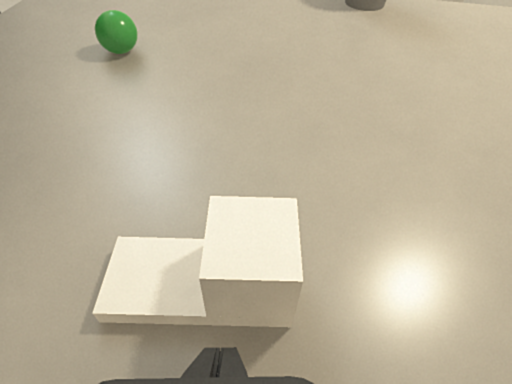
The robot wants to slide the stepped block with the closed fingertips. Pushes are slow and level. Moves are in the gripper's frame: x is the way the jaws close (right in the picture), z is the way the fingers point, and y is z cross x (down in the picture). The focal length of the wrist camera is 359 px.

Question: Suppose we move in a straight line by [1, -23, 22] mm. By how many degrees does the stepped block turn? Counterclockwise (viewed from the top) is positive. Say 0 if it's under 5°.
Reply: 0
